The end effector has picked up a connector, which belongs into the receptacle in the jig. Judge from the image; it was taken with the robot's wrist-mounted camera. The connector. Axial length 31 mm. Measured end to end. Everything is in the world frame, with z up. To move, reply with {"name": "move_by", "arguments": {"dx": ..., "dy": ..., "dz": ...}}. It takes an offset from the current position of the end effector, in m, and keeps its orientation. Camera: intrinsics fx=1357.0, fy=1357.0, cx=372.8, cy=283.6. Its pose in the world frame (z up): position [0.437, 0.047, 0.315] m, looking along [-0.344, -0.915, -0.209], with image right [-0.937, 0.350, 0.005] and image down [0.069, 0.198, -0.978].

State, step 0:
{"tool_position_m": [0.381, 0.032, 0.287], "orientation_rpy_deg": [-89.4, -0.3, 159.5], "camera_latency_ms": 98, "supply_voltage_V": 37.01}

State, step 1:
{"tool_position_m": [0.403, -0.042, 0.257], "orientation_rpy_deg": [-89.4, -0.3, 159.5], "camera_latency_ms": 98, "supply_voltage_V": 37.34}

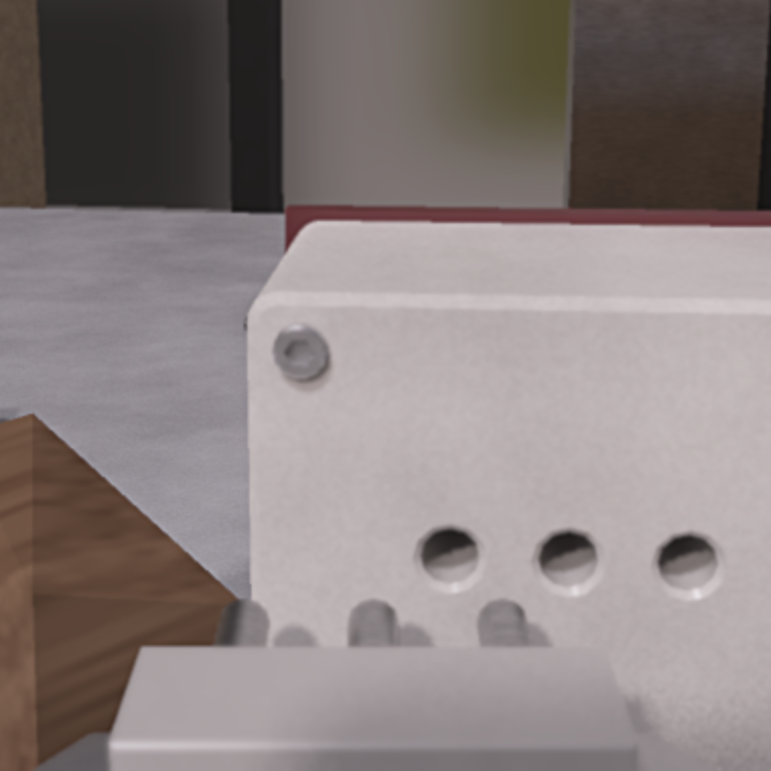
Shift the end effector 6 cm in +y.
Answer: {"name": "move_by", "arguments": {"dx": 0.000, "dy": 0.060, "dz": 0.000}}
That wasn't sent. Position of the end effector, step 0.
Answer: [0.381, 0.032, 0.287]
